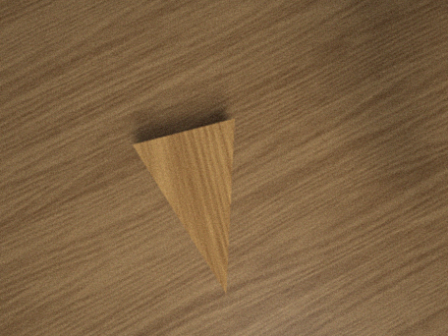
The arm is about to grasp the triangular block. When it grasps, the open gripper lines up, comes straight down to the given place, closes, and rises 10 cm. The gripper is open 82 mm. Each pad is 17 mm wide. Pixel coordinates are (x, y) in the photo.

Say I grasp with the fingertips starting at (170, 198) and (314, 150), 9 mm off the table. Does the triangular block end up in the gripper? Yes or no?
No
